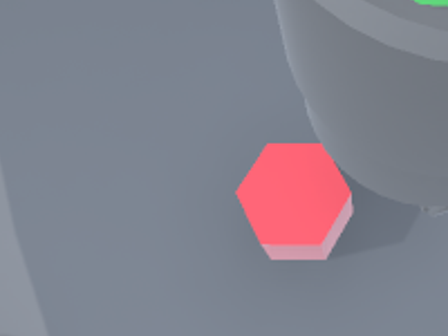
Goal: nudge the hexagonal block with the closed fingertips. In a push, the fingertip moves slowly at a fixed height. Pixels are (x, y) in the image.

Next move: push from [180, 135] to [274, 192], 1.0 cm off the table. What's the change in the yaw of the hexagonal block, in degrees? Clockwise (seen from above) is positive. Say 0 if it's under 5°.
0

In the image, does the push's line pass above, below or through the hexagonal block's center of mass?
Through it

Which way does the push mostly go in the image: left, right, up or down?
right
